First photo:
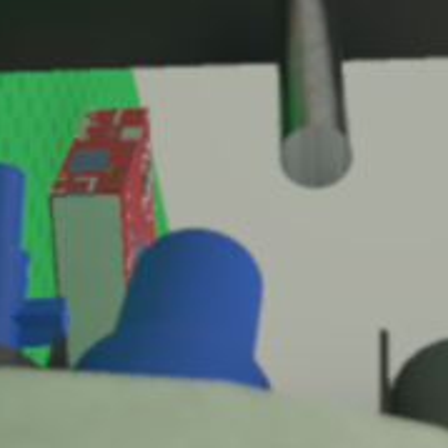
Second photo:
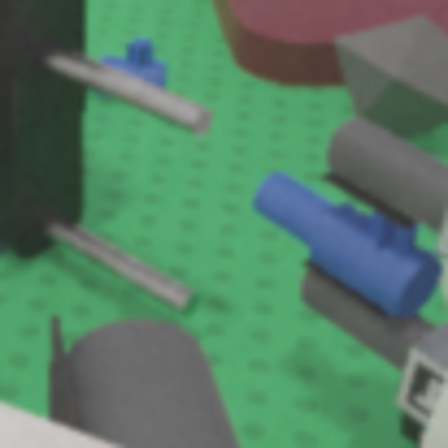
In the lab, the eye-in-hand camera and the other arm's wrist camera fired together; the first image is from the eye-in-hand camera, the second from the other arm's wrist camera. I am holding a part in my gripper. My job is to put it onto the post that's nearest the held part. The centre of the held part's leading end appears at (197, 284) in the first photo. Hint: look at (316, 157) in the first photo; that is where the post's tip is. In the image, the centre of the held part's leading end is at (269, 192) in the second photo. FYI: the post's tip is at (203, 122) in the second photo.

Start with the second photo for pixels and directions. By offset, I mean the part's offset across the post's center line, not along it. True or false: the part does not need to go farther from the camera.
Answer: True
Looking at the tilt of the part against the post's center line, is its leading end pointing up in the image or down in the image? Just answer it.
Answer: Up
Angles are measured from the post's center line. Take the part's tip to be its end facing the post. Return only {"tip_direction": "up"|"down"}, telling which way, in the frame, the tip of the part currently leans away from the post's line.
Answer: {"tip_direction": "up"}
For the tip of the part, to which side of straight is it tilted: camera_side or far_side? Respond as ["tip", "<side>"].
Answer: ["tip", "far_side"]
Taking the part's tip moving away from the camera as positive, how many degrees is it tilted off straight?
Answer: 2.5°
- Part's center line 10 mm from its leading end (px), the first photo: (183, 349)
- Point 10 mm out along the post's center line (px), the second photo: (237, 138)
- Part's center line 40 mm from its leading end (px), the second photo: (416, 285)
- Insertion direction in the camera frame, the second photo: [-0.65, -0.33, 0.68]
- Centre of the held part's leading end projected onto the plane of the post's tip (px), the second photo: (202, 160)
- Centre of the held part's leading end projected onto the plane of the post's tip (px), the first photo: (205, 166)
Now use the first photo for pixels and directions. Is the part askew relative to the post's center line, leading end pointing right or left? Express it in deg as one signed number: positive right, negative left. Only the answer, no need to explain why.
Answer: 4.0
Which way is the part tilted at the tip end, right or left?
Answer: Right
